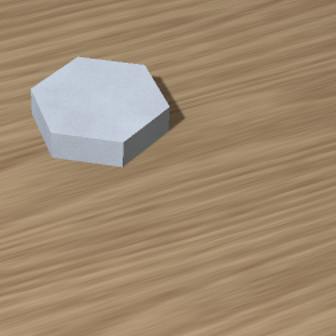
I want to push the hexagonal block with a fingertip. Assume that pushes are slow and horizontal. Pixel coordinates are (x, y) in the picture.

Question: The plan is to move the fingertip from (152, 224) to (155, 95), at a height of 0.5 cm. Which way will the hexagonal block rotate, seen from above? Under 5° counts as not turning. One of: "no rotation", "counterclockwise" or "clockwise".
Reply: counterclockwise
